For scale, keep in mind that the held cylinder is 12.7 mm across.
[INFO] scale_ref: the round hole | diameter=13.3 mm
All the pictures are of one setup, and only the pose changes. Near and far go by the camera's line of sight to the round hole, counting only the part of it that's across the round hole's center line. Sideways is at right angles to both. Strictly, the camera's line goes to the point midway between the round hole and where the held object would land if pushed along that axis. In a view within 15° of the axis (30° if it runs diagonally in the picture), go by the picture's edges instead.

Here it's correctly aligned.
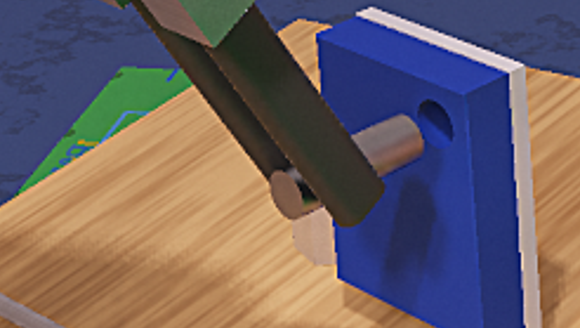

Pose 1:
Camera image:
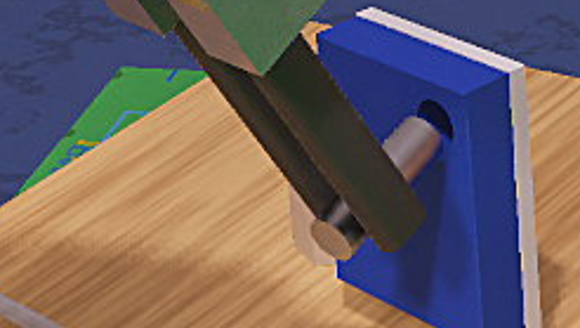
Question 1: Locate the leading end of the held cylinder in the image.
(423, 135)
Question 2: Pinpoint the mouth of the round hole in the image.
(435, 124)
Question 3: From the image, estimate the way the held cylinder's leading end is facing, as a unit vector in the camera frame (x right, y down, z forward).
[0.57, -0.56, 0.60]

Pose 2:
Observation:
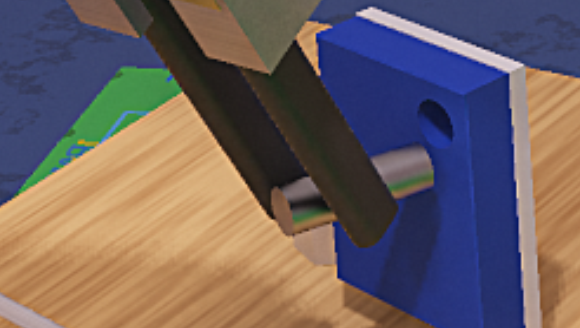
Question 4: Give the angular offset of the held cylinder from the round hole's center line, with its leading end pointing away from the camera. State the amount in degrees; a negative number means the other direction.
-13
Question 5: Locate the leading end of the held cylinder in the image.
(422, 165)
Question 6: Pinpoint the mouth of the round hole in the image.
(435, 124)
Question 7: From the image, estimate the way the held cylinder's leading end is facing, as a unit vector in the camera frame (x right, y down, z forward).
[0.87, -0.23, 0.43]

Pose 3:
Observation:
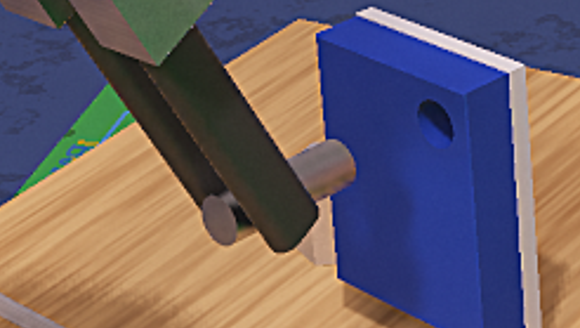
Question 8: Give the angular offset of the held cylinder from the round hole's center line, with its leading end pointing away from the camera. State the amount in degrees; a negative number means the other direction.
4
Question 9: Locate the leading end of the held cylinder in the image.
(337, 163)
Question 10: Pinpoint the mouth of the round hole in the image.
(435, 124)
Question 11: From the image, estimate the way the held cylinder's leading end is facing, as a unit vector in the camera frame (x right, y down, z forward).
[0.69, -0.24, 0.69]

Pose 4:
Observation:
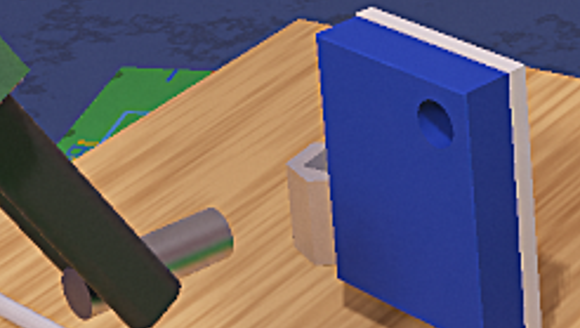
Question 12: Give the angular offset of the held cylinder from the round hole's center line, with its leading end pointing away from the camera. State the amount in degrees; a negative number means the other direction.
-3
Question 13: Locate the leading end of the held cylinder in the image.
(218, 232)
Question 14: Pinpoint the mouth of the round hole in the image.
(435, 124)
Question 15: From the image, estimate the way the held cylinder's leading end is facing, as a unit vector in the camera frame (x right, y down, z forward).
[0.77, -0.25, 0.59]
